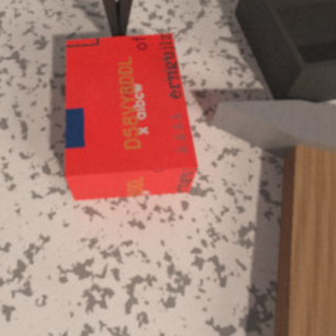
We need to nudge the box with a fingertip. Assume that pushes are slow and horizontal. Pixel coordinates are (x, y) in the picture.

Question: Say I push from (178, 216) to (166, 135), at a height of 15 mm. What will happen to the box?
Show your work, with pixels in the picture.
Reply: In the picture, it goes mostly up.
The center of mass is at (125, 113).
The push's line passes right of the center of mass.
Pushing up, right of the center of mass, turns it counterclockwise.
Answer: It slides, and turns counterclockwise by about 20° (seen from above).
